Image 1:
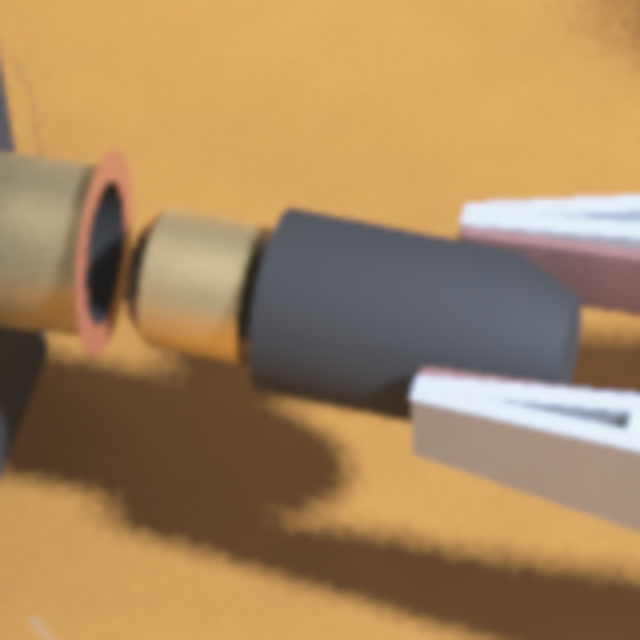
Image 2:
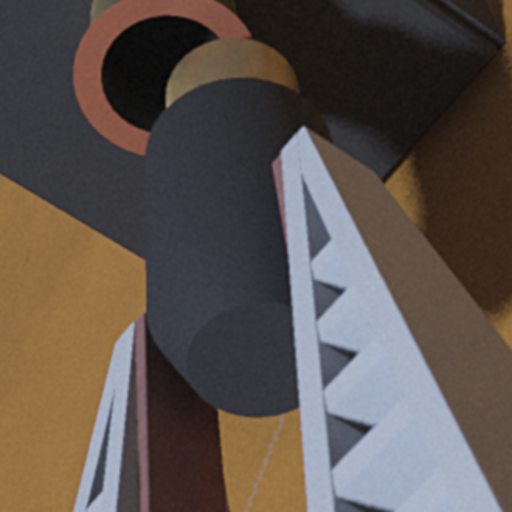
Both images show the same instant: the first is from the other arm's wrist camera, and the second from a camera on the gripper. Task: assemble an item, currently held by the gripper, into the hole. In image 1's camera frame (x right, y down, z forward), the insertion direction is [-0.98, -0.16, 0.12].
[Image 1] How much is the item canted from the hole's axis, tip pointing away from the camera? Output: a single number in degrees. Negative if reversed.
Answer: 1
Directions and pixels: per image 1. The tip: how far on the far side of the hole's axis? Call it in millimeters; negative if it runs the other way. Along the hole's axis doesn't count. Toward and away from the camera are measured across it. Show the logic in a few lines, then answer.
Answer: Image 1: tip at (140, 273), hole at (104, 253)
Image 2: tip at (231, 86), hole at (167, 75)
Let g be the gap along the axis, d the offset away from image 1's camera, and s the offset downward in image 1
s ≈ 1.4 mm
In image 1 it looks 3.7 mm out along the axis: 0.97 g + 0.26 d = 3.7
In image 2 it looks 6.6 mm across the axis (right is positive): 1.0 d + 0.1 s = 6.6
Solving: g = 2.1 mm, d = 6.5 mm
So: 6.5
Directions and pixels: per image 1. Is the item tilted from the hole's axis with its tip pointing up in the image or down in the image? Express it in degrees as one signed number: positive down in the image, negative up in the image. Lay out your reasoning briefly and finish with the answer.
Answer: Tip at (140, 273)
30 mm back along its center line: (432, 331)
If it were straight, that would be at (435, 314)
The difference has a component of 17.1 px down in the image
At about 10.4 px/mm, that's 17.1 / 10.4 = 1.6 mm
Its tail end leans asin(1.6 / 30) = 3° that way, so its tip points up in the image
So: -3
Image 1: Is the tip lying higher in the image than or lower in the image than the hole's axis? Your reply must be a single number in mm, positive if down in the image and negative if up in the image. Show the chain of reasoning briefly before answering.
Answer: Tip at (140, 273), hole at (104, 253)
Gap along the axis ≈ 2.0 mm
Pushed straight in, it lands at (120, 270)
Its miss has a component of 14.4 px down in the image
Scale that way ≈ 10.39 px/mm
Offset = 14.4 / 10.39 = 1.4 mm
So: 1.4
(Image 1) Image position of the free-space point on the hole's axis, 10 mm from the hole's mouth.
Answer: (204, 267)
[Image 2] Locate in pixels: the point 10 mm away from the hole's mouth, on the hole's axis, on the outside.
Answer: (169, 120)
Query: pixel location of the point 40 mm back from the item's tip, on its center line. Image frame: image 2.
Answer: (257, 331)
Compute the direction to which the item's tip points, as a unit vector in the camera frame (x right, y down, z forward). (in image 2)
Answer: [-0.03, -0.51, 0.86]
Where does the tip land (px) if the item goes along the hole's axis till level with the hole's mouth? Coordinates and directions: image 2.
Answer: (230, 78)
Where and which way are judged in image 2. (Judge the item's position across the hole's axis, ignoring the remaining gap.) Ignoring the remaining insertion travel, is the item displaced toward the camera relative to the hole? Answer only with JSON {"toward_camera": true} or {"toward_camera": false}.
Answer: {"toward_camera": false}
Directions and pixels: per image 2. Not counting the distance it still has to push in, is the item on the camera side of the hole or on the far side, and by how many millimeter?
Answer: On the far side, 1.1 mm.
